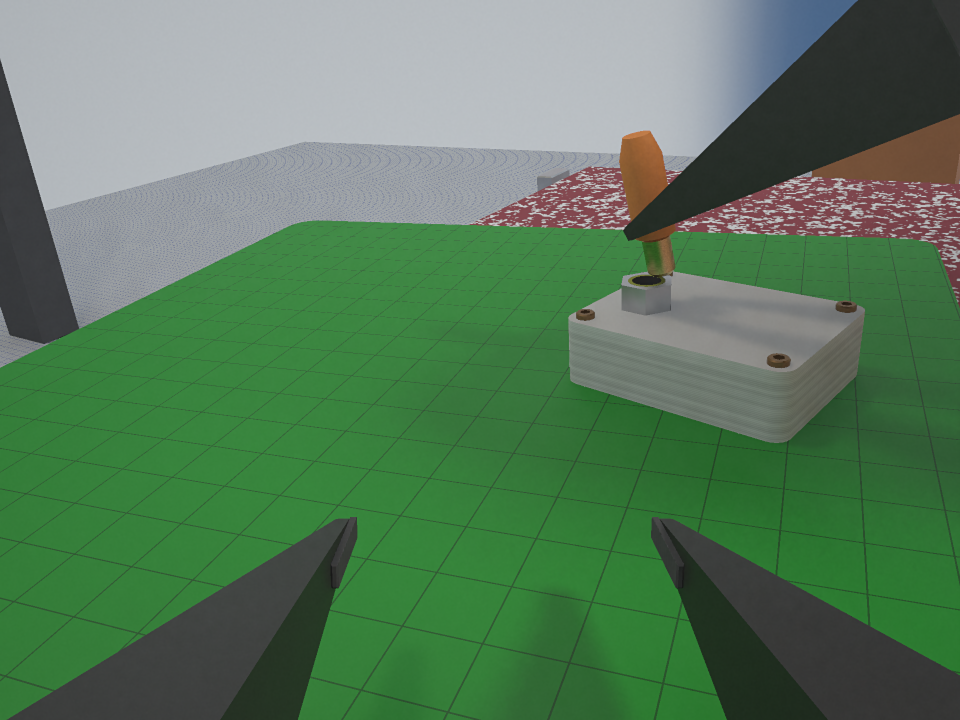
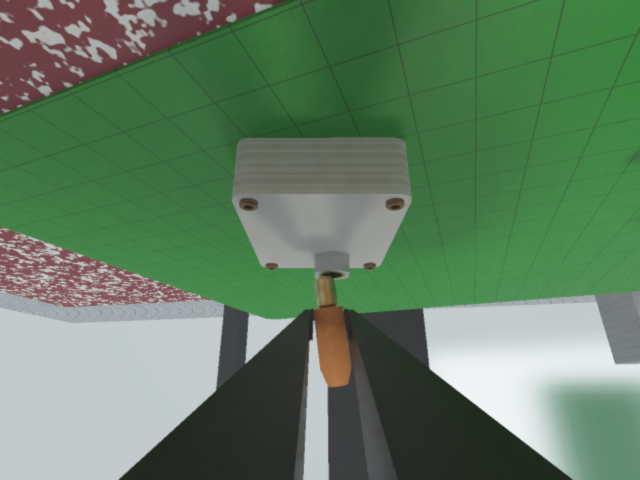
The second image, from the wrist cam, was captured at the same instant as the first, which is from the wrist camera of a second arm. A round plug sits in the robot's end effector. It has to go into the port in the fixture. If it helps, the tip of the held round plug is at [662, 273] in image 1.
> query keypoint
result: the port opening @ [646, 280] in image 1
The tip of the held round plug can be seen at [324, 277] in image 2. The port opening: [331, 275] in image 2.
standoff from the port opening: 2.0 mm
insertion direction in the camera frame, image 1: [0.07, 0.91, 0.41]
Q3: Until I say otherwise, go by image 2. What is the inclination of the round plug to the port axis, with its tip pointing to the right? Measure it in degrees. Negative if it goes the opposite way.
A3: -7
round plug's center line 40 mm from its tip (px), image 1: [640, 154]
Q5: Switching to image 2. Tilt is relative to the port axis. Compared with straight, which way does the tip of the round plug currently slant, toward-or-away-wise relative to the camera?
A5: Toward the camera
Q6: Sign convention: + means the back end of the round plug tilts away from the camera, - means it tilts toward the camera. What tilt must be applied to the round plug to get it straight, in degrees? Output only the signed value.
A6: -9
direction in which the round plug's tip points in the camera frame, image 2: [-0.13, -0.96, 0.24]
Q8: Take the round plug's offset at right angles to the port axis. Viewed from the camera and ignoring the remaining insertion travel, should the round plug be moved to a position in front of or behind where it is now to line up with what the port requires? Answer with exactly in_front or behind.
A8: behind
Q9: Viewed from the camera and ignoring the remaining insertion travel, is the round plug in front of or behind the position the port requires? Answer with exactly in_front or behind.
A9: in_front
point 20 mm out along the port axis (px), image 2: [332, 318]
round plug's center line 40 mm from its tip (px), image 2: [336, 369]
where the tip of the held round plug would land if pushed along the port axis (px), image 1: [662, 279]
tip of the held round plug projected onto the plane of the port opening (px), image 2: [324, 272]
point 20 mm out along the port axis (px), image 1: [647, 221]
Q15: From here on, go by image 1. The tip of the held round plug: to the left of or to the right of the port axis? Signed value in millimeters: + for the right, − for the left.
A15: +5.1
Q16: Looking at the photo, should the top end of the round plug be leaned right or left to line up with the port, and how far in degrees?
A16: Right, 11°
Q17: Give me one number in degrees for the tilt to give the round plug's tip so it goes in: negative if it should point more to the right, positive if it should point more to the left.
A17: +11°
